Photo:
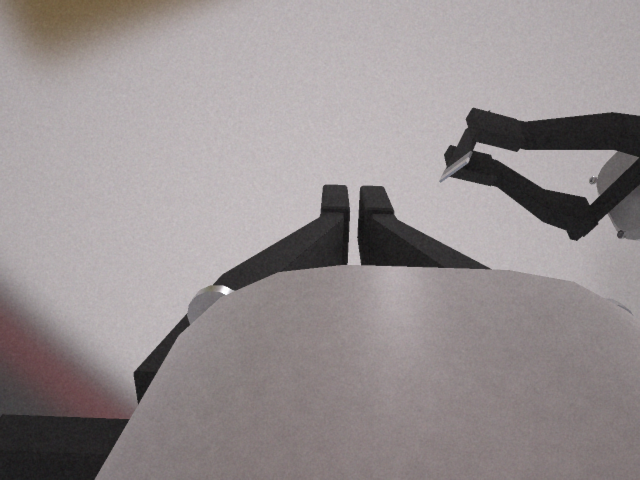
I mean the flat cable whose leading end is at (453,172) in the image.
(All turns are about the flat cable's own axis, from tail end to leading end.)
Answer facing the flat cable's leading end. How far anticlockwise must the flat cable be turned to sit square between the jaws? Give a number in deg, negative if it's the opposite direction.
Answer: 19
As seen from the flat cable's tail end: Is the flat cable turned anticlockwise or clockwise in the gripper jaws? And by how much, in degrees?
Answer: 19 deg anticlockwise
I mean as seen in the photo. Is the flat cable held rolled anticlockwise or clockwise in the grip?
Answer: clockwise
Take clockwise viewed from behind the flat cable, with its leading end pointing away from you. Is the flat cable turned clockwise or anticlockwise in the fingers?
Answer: anticlockwise
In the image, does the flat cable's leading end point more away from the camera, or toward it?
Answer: toward
